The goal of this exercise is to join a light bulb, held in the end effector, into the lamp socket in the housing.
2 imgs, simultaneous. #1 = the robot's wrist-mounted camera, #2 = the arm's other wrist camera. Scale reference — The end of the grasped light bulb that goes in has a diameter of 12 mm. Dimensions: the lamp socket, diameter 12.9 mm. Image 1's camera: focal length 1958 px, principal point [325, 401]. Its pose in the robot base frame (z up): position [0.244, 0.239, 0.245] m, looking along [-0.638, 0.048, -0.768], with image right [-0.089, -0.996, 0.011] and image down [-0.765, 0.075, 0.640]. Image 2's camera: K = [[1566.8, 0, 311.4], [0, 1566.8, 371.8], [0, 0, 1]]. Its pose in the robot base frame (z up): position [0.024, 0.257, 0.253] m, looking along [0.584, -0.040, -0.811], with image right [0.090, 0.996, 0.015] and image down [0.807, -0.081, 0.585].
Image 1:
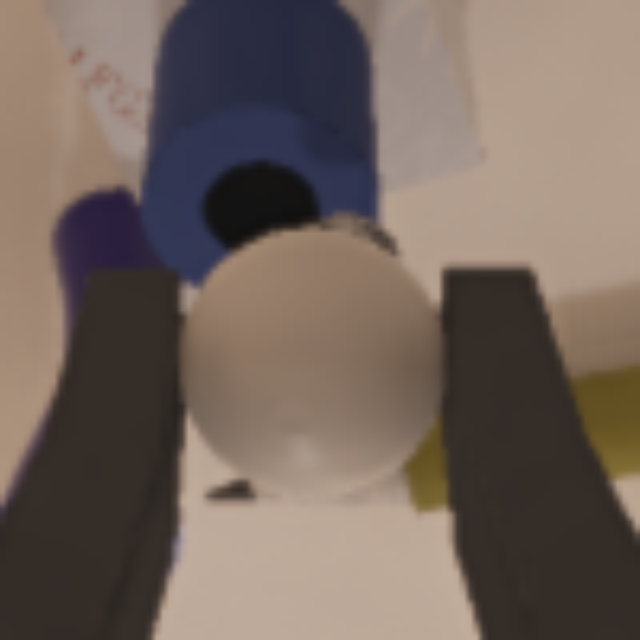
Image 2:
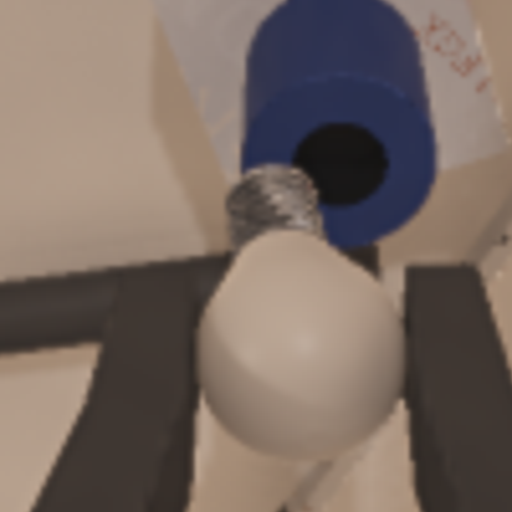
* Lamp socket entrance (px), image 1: [260, 210]
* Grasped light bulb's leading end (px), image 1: [347, 264]
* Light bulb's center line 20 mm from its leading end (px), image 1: [322, 335]
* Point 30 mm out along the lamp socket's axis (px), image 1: [256, 384]
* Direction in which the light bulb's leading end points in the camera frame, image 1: [0.13, -0.41, 0.90]
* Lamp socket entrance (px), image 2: [339, 165]
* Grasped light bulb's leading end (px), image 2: [269, 196]
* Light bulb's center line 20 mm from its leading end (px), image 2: [292, 312]
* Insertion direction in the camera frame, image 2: [-0.01, -0.59, 0.81]
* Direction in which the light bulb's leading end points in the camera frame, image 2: [-0.16, -0.77, 0.62]
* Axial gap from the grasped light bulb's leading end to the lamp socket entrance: 9.3 mm
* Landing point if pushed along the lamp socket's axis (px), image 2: [269, 162]
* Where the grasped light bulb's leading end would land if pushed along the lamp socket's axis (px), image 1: [345, 214]
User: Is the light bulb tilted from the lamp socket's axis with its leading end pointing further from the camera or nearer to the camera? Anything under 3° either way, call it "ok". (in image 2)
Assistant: Nearer
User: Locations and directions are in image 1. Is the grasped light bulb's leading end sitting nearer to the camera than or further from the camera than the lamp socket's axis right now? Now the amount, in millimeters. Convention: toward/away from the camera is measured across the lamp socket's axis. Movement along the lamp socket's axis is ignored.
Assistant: 0.6 mm further
